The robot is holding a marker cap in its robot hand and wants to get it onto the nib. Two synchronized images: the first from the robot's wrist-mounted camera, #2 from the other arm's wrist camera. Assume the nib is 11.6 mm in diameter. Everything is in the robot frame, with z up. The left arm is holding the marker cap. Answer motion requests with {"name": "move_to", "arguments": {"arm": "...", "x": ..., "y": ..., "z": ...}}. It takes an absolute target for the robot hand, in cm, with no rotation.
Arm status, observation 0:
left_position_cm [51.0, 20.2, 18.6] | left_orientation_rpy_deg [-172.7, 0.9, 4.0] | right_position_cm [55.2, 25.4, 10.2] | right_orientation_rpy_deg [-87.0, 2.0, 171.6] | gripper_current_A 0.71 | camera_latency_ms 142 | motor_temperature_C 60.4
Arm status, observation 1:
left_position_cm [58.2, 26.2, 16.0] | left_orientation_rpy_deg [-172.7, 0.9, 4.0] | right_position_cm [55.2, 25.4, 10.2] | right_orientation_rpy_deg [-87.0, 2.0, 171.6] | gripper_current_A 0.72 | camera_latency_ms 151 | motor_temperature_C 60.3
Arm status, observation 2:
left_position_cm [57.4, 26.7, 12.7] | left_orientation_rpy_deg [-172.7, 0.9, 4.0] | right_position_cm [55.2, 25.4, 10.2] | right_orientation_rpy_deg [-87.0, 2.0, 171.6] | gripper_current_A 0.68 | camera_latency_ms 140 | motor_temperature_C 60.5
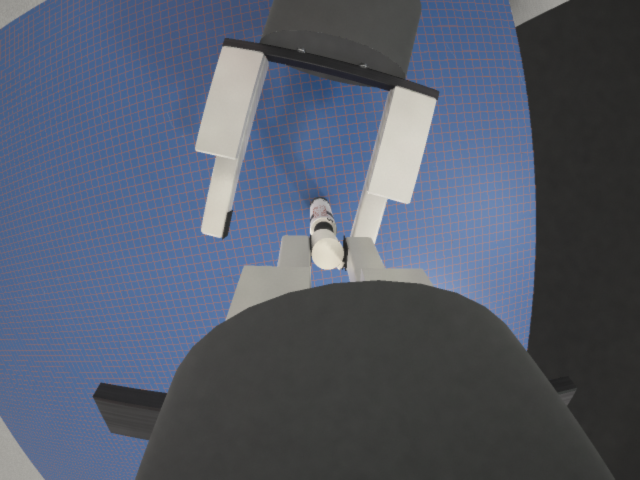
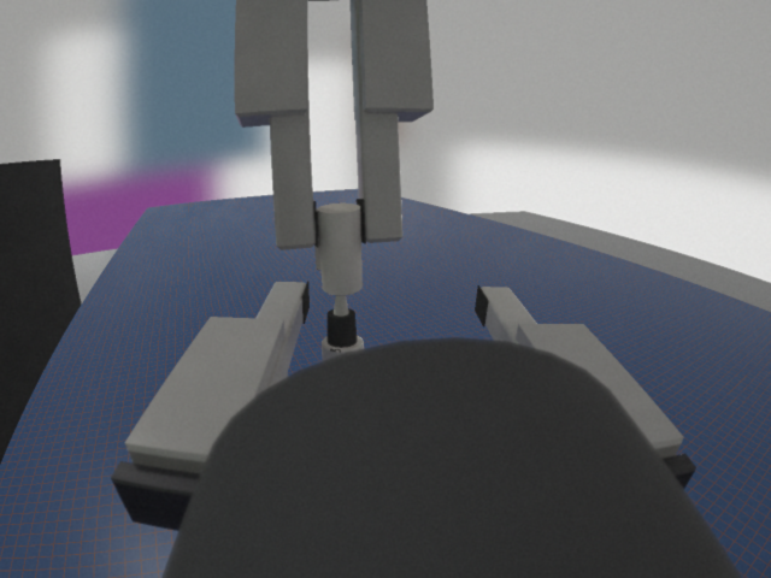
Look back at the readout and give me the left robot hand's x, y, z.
[57.4, 26.7, 12.7]
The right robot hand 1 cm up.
{"name": "move_to", "arguments": {"arm": "right", "x": 55.2, "y": 25.4, "z": 11.2}}
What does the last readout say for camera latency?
140 ms
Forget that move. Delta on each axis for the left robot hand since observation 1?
[-0.8, 0.5, -3.3]
